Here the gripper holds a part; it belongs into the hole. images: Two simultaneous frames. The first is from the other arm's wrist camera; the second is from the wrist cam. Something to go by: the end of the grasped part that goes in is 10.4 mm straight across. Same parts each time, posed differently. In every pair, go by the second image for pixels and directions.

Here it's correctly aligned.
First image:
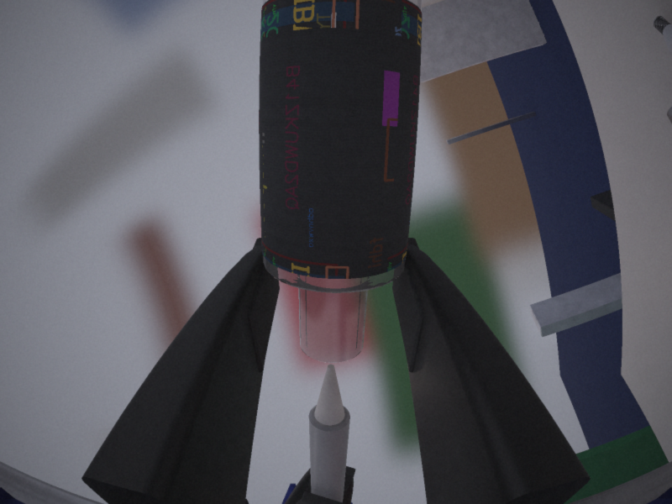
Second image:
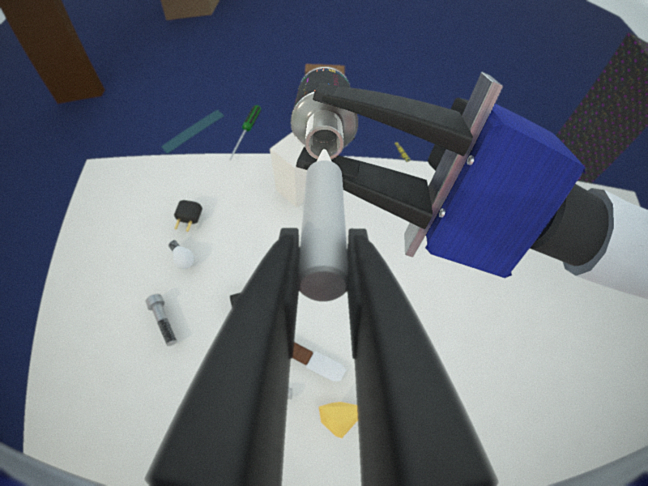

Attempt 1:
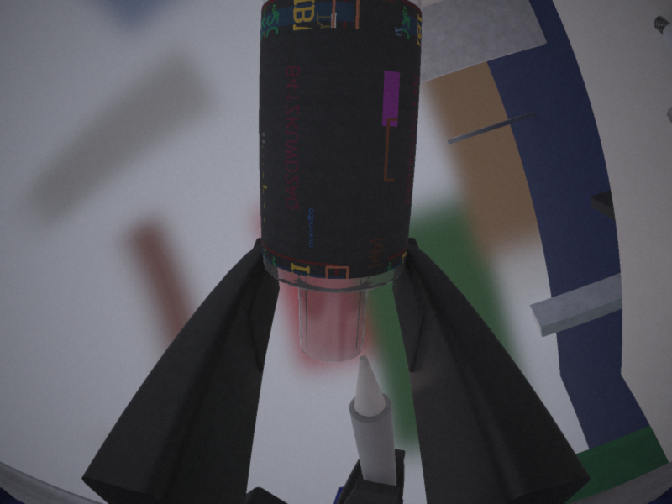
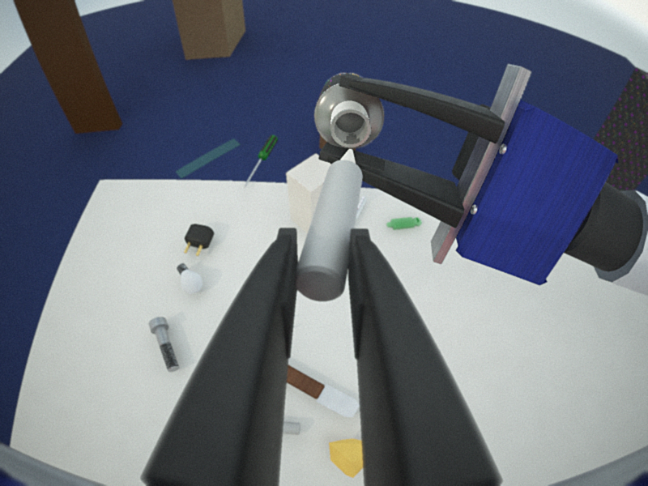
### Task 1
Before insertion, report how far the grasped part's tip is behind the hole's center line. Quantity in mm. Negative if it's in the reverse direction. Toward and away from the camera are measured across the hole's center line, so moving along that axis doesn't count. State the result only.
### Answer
9.7
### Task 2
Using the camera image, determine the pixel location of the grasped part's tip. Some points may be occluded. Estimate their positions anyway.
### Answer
(350, 150)
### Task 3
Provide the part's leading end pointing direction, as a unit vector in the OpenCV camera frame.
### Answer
[0.16, -0.65, 0.74]
